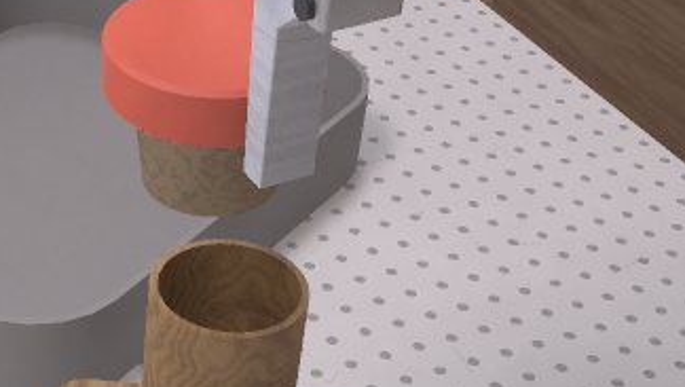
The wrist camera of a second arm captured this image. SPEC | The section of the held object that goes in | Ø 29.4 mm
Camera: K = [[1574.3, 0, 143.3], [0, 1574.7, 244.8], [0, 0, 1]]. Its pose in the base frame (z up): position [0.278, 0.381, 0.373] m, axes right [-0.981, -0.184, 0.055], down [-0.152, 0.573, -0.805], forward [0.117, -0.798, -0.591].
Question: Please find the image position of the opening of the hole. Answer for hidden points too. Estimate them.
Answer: [229, 286]
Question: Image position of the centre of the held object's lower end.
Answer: [209, 176]
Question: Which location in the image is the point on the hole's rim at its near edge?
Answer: [225, 332]
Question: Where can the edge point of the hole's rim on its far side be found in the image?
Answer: [233, 244]
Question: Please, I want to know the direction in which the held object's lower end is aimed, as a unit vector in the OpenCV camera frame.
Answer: [-0.01, 0.79, 0.61]
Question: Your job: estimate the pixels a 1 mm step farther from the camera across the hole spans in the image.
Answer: 3.0
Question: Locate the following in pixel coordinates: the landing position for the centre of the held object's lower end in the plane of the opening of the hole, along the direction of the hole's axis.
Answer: [198, 295]
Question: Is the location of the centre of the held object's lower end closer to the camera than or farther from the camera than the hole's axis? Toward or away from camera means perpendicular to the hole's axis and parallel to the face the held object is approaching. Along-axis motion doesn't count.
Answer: Closer
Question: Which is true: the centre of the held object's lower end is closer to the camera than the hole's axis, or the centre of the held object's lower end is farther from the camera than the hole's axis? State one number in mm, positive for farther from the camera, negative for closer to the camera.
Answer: -3.9
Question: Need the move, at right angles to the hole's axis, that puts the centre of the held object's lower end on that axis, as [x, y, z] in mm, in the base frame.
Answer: [-5.8, -4.4, 0.0]
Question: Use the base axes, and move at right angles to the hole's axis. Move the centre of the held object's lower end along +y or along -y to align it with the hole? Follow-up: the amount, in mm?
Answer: 4.4 mm -y
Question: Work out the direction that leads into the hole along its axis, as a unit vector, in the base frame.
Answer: [0.00, 0.00, -1.00]
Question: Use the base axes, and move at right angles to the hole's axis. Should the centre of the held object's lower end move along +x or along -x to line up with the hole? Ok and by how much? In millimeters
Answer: 5.8 mm -x
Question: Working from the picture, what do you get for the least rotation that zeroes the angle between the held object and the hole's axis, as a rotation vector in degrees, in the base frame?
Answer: [2, -2, 0]
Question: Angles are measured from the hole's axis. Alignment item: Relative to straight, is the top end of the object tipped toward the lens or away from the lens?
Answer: The top end is tipped 2° toward the lens.
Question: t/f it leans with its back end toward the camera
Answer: true
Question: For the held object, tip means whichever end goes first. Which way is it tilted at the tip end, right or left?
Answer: right
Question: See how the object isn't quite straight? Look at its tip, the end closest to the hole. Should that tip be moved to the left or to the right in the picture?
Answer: Left
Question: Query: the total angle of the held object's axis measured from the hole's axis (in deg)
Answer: 3
